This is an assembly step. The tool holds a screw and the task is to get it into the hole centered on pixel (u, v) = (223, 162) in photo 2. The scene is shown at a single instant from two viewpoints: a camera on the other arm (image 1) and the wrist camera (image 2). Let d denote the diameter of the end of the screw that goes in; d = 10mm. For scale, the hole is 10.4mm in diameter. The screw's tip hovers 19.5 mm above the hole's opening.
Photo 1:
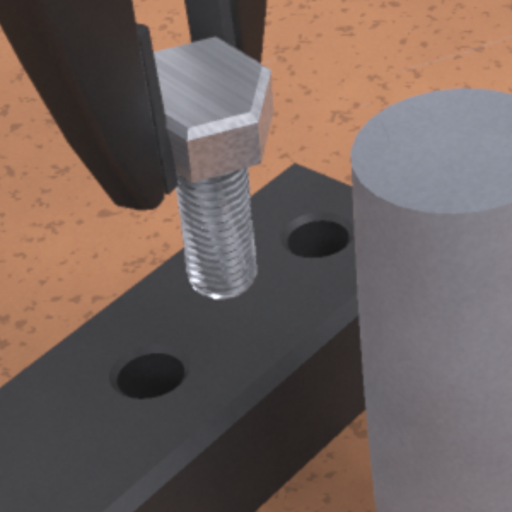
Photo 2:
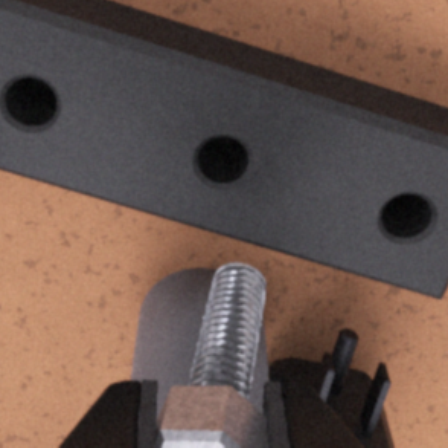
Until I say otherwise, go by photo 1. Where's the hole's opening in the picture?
(149, 371)
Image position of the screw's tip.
(222, 273)
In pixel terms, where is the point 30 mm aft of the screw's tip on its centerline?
(206, 125)
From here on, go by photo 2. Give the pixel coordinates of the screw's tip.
(240, 281)
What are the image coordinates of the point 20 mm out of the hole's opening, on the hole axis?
(223, 213)
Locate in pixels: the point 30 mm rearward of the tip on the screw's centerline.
(211, 425)
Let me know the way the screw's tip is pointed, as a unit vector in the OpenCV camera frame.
[0.19, -0.50, 0.84]
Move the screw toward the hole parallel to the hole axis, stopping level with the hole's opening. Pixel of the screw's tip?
(237, 225)
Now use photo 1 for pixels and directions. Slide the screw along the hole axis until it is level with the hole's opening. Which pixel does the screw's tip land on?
(243, 373)
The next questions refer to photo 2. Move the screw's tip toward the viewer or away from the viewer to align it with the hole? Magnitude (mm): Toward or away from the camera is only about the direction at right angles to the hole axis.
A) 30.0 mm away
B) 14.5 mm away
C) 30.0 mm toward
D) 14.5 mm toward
D
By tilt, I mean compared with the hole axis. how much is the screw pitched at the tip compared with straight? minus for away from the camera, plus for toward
+10.1°
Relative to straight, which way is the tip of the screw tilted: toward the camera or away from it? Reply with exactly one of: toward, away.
toward
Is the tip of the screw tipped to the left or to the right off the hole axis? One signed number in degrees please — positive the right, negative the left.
9.9
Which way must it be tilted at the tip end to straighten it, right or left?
left
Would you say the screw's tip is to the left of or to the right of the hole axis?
Right
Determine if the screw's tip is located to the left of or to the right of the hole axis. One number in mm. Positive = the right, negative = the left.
2.6
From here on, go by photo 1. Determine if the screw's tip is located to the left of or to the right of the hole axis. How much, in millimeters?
Right, 13.7 mm
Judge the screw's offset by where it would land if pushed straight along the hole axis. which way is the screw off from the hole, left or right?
right
